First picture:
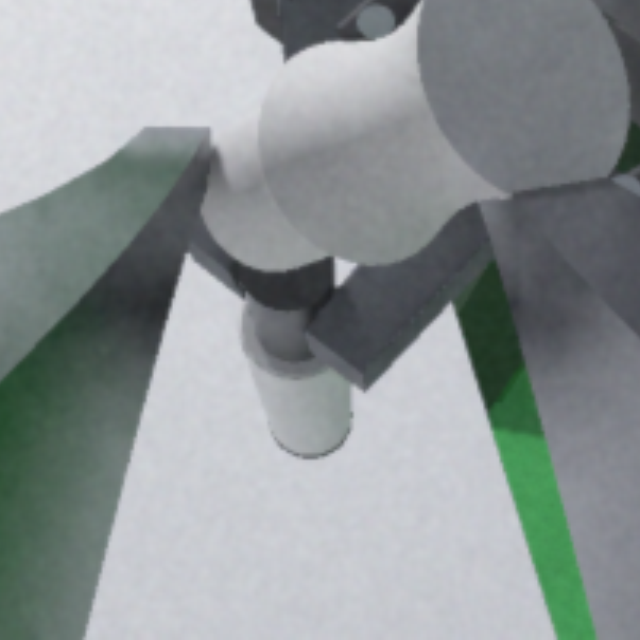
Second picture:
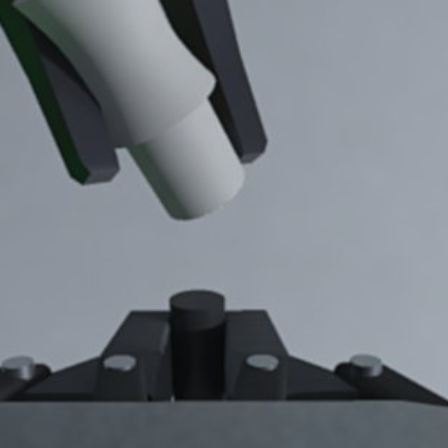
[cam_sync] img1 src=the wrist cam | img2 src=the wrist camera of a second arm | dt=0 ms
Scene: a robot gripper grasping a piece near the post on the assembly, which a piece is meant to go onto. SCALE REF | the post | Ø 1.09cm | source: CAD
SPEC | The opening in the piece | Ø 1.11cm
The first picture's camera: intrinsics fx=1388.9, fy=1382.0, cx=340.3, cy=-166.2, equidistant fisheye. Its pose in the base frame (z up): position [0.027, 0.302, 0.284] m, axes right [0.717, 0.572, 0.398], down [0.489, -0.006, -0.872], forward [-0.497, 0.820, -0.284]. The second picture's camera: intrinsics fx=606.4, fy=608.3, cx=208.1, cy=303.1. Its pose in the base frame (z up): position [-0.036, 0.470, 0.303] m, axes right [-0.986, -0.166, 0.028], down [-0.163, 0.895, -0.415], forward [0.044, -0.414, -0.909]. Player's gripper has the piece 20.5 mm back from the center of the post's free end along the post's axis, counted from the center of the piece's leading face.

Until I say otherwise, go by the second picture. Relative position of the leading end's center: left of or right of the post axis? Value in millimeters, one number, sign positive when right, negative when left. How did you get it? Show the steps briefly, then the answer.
Leading end at (206, 192), post at (197, 299)
Gap along the axis ≈ 20.5 mm
Pushed straight on, it lands at (207, 300)
Its miss has a component of 10.0 px right
Scale that way ≈ 5.21 px/mm
Offset = 10.0 / 5.21 = 1.9 mm
So: 1.9
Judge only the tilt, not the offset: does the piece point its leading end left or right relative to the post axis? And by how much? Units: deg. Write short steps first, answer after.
Leading end at (206, 192)
30 mm back along its center line: (115, 36)
If it were straight, that would be at (204, 7)
The difference has a component of 86.1 px left
At about 6.4 px/mm, that's 86.1 / 6.4 = 13.5 mm
Its back end leans asin(13.5 / 30) = 27° that way, so its leading end points right
So: right, 27°
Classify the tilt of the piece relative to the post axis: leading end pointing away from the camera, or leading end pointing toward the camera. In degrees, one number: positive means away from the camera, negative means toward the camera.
19
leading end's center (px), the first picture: (266, 195)
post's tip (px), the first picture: (286, 264)
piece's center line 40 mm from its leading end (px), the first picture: (522, 75)
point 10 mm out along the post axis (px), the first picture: (282, 240)
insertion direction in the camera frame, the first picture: [0.00, 0.55, 0.84]
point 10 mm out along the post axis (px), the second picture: (196, 248)
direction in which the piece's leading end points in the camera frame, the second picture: [0.45, 0.68, 0.58]
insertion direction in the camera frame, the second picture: [0.01, 0.93, 0.36]
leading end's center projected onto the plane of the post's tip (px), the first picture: (276, 251)
